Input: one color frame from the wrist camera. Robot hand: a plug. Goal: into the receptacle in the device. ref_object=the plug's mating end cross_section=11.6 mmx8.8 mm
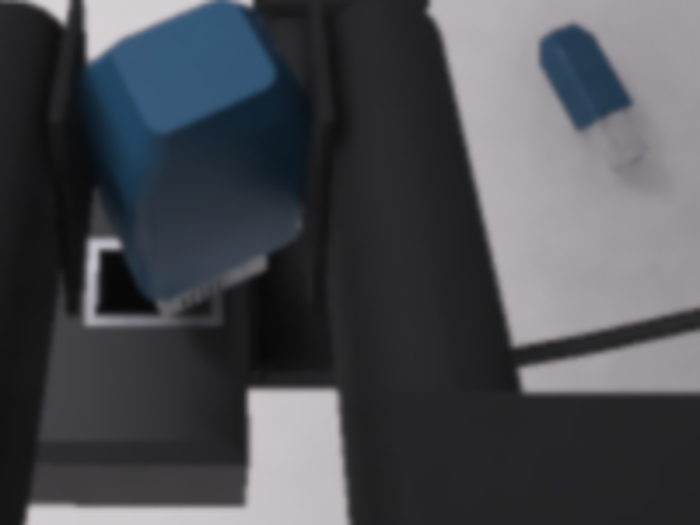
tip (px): (201, 265)
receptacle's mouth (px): (154, 281)
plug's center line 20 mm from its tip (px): (198, 191)
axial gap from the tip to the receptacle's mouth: 0.37 cm
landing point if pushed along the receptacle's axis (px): (201, 276)
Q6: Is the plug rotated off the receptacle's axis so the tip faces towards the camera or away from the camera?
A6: towards
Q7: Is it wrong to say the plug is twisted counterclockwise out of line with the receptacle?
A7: No
